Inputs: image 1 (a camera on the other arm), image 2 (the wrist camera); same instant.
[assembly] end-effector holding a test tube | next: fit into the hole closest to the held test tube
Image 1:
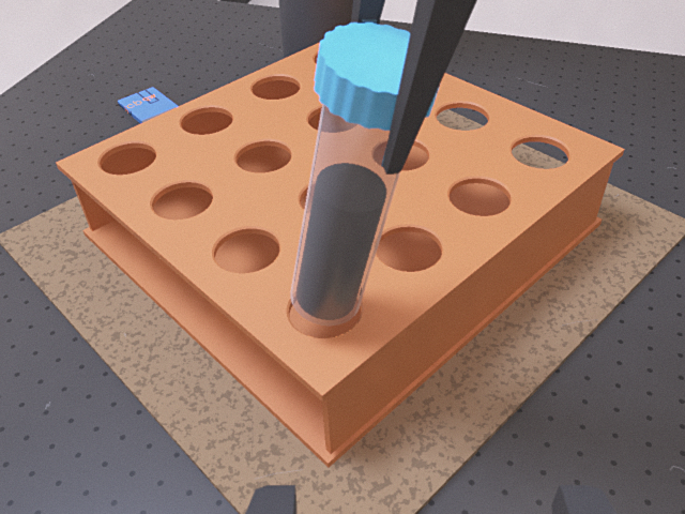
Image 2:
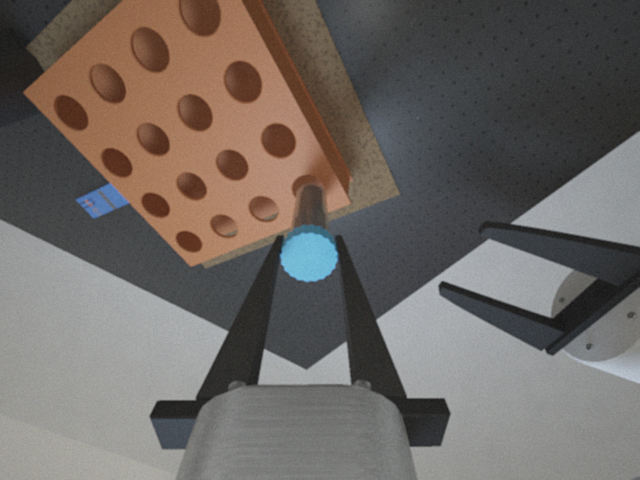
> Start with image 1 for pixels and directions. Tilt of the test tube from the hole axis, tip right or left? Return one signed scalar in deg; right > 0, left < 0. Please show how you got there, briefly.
Tip at (325, 298)
50 mm back along its center line: (347, 205)
If it were straight, that would be at (318, 195)
The difference has a component of 28.2 px right
At about 3.04 px/mm, that's 28.2 / 3.04 = 9.3 mm
Its tail end leans asin(9.3 / 50) = 11° that way, so its tip points left
Answer: -11
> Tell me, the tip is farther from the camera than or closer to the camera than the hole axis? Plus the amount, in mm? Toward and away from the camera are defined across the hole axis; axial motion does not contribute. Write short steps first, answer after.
Image 1: tip at (325, 298), hole at (324, 308)
Image 2: tip at (311, 196), hole at (308, 190)
Let g be the gap along the axis, d the offset away from image 1's camera, and s the offset to the right in image 1
s ≈ 0.5 mm
In image 1 it looks 3.8 mm out along the axis: 0.67 g + 0.74 d = 3.8
In image 2 it looks 4.5 mm across the axis (right is positive): -1.0 d - 0.09 s = 4.5
Solving: g = 10.7 mm, d = -4.5 mm
Answer: Closer, 4.5 mm
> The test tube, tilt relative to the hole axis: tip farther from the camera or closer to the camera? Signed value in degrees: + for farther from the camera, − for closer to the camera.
5
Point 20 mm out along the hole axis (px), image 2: (304, 201)
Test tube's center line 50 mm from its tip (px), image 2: (310, 219)
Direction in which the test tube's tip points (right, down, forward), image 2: [-0.01, -0.46, 0.89]
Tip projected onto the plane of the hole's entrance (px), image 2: (313, 190)
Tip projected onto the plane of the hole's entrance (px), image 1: (326, 317)
